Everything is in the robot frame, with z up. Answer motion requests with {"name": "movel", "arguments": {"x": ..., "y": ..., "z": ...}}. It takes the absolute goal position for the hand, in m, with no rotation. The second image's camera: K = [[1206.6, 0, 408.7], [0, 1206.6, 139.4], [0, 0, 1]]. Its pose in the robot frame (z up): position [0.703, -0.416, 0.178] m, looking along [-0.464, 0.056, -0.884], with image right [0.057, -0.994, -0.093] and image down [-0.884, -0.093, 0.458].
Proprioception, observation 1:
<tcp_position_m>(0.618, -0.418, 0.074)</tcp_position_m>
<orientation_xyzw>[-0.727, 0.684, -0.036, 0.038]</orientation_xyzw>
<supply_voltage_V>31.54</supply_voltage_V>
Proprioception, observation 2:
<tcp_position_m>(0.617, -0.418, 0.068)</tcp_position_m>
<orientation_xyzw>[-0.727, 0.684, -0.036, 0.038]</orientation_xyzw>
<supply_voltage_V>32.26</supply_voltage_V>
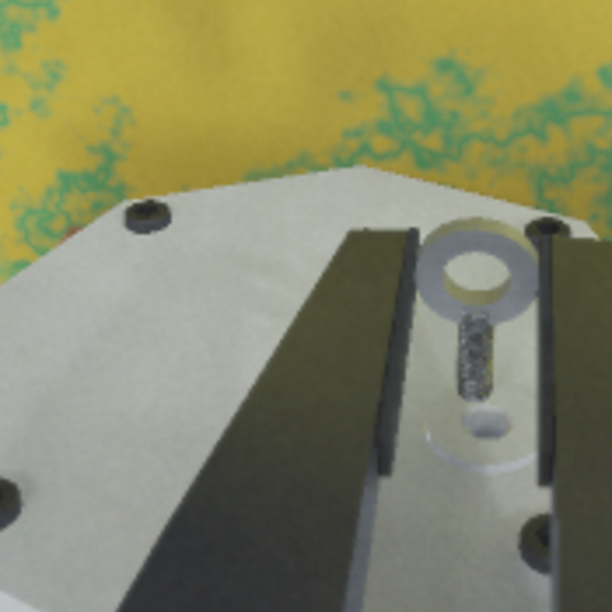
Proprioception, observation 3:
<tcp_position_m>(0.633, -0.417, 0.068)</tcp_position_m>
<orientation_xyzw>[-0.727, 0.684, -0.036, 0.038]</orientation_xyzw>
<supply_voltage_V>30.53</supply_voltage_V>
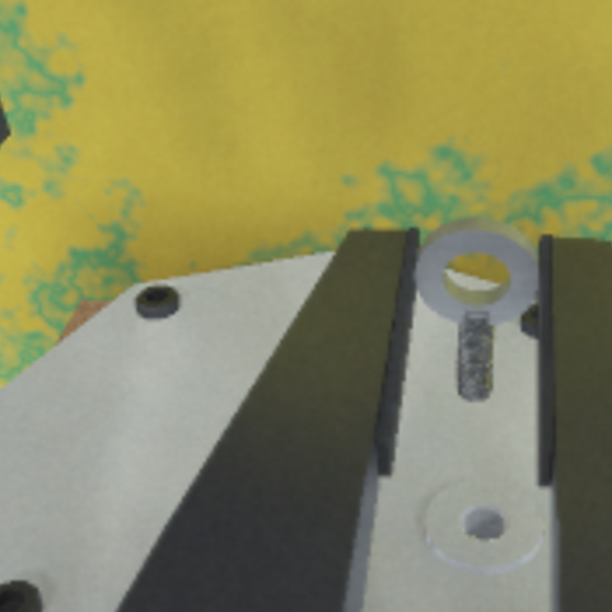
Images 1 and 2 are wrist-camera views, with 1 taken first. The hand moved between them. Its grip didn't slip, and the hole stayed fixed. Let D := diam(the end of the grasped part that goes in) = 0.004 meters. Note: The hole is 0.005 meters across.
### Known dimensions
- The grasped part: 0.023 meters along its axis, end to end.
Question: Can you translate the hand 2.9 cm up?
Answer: {"name": "movel", "arguments": {"x": 0.633, "y": -0.417, "z": 0.097}}
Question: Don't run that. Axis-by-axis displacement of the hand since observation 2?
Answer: (0.016, 0.001, 0.000)
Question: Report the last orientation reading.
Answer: [-0.727, 0.684, -0.036, 0.038]
